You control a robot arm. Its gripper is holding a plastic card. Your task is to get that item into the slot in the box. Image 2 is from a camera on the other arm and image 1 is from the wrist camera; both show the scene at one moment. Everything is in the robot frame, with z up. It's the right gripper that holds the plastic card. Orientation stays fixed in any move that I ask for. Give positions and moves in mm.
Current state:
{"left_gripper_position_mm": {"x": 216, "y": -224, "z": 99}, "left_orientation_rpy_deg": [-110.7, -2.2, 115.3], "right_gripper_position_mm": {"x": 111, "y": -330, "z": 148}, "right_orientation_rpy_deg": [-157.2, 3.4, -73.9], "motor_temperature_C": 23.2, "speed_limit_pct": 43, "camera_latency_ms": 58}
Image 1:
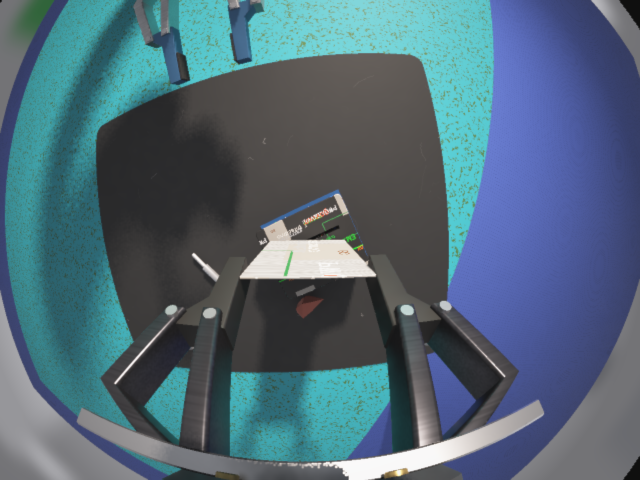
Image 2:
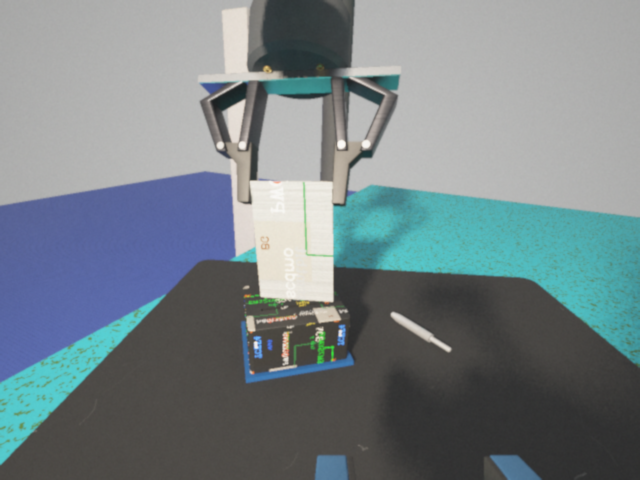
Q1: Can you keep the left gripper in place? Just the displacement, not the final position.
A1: {"x": 0, "y": 0, "z": 0}
